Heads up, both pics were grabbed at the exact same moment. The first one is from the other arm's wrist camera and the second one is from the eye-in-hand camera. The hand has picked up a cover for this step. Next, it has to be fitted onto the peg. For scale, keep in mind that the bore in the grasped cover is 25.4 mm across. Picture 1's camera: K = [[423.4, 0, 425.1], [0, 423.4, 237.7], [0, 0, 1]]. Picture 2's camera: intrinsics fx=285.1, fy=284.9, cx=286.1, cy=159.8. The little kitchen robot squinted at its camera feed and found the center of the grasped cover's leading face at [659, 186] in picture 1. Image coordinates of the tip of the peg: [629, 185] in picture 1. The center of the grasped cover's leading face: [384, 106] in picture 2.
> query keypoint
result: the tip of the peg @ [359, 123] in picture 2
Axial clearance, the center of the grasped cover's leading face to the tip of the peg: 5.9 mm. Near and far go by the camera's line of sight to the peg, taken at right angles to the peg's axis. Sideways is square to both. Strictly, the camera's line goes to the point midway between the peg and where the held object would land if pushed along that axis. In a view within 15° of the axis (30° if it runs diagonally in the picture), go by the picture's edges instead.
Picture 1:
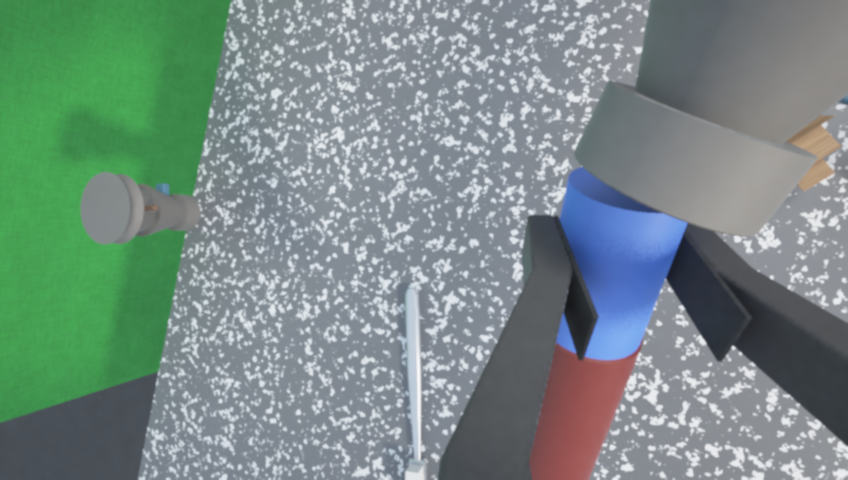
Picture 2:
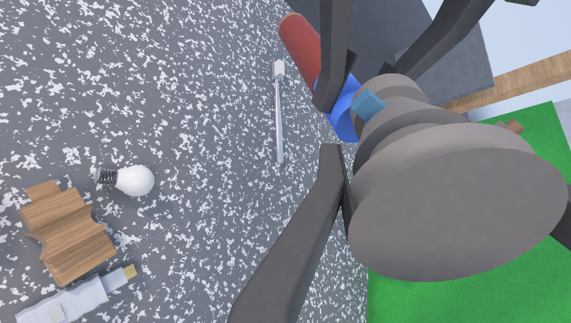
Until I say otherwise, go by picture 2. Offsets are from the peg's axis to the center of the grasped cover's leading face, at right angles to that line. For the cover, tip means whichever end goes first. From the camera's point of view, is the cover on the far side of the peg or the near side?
The near side
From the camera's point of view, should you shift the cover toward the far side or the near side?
The far side
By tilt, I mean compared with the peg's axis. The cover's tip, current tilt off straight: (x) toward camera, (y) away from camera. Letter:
y
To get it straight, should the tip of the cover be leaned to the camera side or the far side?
Lean it 12.8° to the camera side.
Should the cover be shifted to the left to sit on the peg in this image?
Yes
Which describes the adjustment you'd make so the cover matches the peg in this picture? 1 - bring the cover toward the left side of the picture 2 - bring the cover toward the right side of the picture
1
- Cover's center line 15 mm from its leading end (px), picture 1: [715, 96]
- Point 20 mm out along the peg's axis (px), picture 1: [660, 80]
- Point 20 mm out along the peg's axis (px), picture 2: [378, 150]
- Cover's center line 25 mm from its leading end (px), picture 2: [401, 138]
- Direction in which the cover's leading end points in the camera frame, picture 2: [0.03, -0.61, 0.79]
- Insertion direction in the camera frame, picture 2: [-0.22, -0.66, 0.72]
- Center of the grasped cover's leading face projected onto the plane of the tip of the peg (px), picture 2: [378, 99]
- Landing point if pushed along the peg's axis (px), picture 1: [649, 218]
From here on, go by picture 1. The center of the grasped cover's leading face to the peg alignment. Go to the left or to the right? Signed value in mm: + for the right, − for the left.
-4.8
